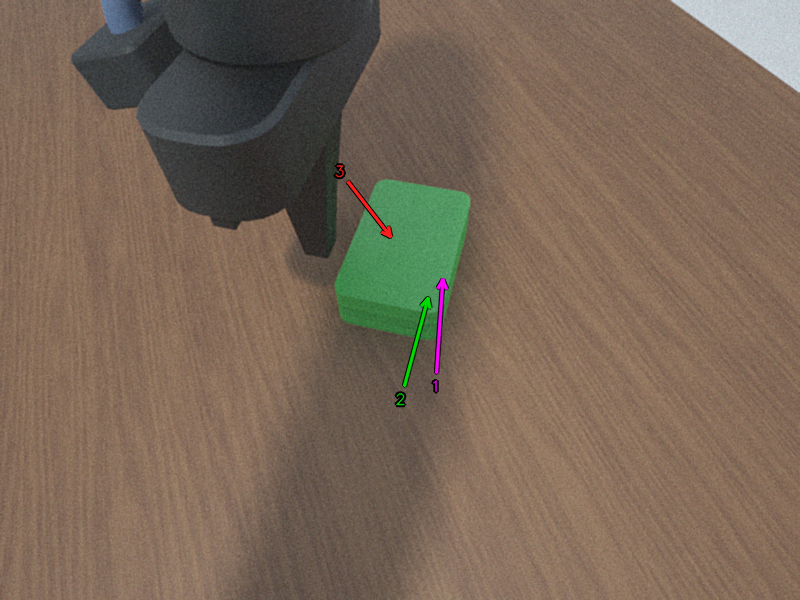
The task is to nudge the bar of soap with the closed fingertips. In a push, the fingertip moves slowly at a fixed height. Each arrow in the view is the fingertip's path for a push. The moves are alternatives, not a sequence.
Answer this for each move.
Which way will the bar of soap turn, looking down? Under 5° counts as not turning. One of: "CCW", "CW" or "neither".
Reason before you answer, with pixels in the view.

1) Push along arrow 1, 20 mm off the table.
Center of mass: [406, 255]
Path: [436, 372] to [442, 280]
Looking along the push, its line passes 21 mm right of the center of mass.
Pushing on the right turns it counterclockwise.
Answer: CCW

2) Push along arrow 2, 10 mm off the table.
Center of mass: [406, 255]
Path: [404, 385] to [427, 298]
Looking along the push, its line passes 17 mm right of the center of mass.
Pushing on the right turns it counterclockwise.
Answer: CCW
